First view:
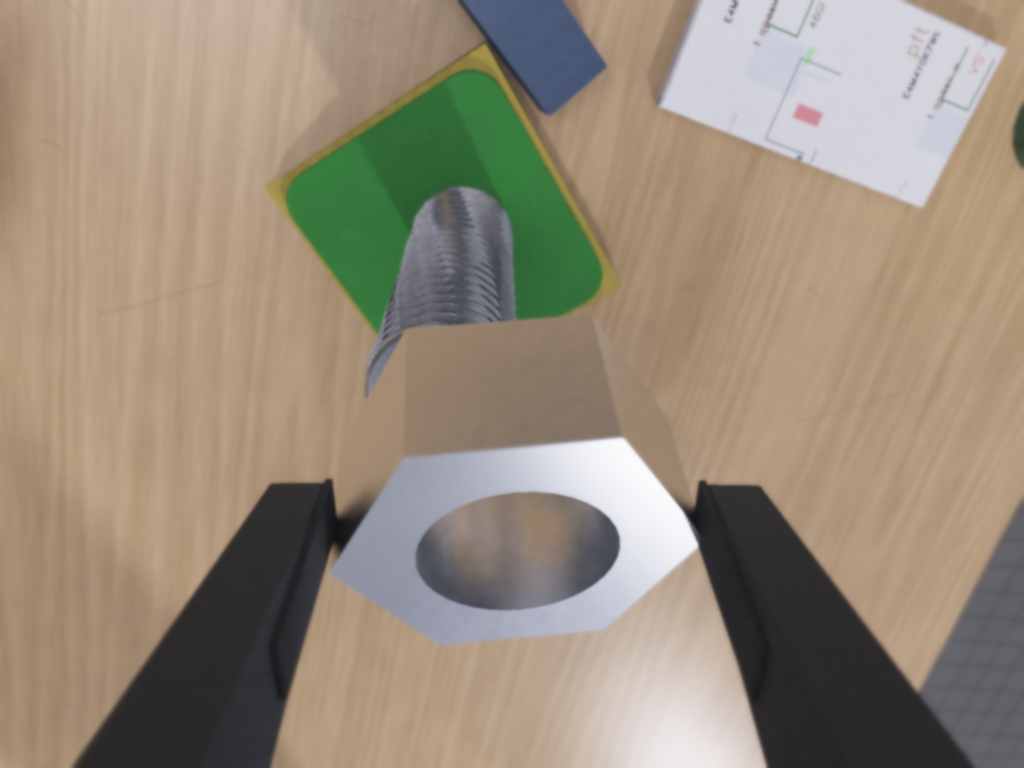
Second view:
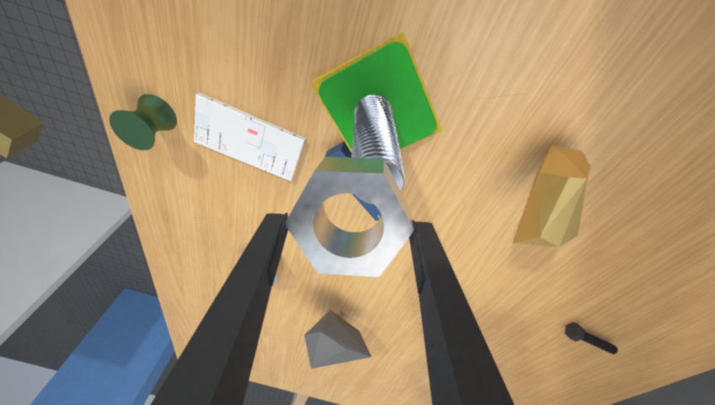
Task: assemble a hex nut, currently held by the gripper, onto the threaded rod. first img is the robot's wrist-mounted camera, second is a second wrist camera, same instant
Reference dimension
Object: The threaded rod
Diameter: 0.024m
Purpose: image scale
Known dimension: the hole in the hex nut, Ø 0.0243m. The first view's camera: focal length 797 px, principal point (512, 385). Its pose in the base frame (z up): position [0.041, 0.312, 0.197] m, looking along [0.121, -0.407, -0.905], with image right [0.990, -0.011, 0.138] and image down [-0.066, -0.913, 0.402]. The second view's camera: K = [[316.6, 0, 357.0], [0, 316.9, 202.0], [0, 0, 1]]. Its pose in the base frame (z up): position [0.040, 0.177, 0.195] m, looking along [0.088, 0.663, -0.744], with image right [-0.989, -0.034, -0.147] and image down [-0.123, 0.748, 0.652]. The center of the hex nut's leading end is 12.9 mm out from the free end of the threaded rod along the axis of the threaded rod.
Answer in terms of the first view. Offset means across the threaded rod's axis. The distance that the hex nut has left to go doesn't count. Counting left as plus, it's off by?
-9.6 mm
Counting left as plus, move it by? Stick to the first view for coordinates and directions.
9.6 mm
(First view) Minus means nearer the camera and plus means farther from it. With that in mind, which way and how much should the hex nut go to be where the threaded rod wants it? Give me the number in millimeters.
+2.7 mm
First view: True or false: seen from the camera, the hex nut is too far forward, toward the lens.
True
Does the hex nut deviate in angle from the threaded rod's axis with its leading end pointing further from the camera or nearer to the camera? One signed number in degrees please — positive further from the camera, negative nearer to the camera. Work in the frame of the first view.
-15
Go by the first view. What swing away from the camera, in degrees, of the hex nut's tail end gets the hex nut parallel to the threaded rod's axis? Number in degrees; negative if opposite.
-15
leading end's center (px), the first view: (505, 429)
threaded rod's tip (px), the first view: (440, 396)
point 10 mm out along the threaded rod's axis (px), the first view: (435, 430)
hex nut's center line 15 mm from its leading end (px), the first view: (514, 518)
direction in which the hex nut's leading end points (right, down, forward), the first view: [-0.08, -0.69, 0.72]
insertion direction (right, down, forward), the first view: [-0.01, -0.47, 0.88]
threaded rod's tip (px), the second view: (377, 183)
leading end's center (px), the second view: (353, 204)
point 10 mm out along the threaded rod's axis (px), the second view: (378, 197)
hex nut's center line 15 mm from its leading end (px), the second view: (349, 220)
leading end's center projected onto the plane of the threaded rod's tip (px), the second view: (354, 186)
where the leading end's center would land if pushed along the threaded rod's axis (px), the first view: (505, 384)
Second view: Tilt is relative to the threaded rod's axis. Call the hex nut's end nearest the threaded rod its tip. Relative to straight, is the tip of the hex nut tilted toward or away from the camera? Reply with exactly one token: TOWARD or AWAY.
AWAY
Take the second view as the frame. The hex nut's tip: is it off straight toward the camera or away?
Away, by 16°.
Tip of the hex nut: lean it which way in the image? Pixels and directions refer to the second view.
Left
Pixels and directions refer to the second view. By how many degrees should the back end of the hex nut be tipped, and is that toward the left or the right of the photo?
3°, toward the right.
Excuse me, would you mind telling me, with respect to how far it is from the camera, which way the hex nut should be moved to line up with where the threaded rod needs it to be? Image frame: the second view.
Nearer the camera
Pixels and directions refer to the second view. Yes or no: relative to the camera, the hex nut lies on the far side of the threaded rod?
Yes
